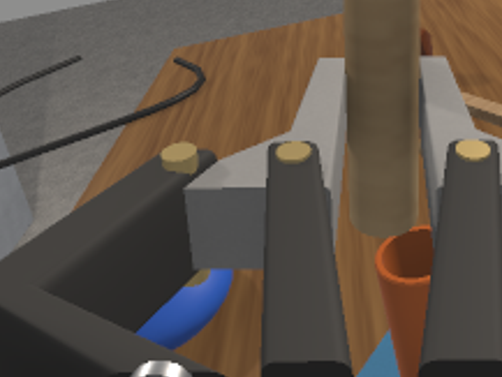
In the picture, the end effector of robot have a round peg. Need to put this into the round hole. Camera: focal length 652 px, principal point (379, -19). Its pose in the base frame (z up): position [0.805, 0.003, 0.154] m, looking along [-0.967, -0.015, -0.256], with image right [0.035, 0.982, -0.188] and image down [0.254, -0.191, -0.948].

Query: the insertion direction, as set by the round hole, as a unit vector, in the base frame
[0.00, 0.00, -1.00]

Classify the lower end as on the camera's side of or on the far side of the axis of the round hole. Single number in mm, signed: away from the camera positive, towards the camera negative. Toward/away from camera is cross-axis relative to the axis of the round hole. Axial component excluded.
-0.3

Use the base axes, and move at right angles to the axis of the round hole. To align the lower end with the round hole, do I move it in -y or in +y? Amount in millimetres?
4.9 mm +y

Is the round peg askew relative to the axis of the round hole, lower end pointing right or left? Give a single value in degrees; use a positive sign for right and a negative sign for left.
-10

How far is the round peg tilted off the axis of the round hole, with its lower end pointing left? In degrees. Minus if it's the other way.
10

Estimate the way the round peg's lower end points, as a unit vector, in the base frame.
[-0.05, -0.17, -0.98]

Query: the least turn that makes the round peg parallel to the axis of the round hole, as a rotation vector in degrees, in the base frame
[10, -3, 0]

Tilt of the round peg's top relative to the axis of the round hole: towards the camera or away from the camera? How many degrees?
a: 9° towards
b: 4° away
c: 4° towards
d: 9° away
c

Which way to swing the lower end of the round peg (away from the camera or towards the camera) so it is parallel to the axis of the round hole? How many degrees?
4° towards
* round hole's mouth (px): (417, 252)
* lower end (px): (383, 214)
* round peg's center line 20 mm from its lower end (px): (382, 124)
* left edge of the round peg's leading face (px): (349, 217)
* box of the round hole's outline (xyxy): [381, 229, 452, 278]
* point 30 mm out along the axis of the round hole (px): (389, 119)
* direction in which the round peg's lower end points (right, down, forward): [0.01, 0.95, 0.30]
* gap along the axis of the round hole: 10.5 mm
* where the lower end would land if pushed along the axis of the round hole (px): (393, 259)
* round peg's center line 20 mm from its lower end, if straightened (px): (364, 124)
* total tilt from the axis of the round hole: 10°
